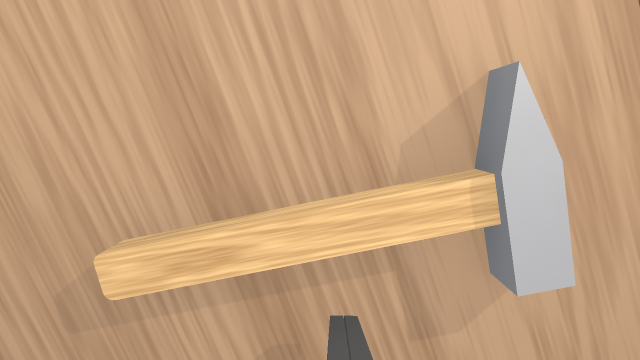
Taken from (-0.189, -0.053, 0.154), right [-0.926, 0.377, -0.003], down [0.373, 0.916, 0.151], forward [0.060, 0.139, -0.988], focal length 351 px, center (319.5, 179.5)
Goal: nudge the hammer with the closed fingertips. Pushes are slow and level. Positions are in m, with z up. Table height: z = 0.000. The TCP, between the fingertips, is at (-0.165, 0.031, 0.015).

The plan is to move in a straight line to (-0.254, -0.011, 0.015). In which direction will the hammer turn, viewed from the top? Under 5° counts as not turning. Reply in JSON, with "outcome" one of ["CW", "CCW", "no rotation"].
{"outcome": "CW"}

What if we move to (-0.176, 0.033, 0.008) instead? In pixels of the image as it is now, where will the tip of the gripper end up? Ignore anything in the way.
(366, 318)

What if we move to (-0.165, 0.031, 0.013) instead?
(343, 330)

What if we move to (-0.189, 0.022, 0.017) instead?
(390, 295)

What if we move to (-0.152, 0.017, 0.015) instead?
(302, 313)
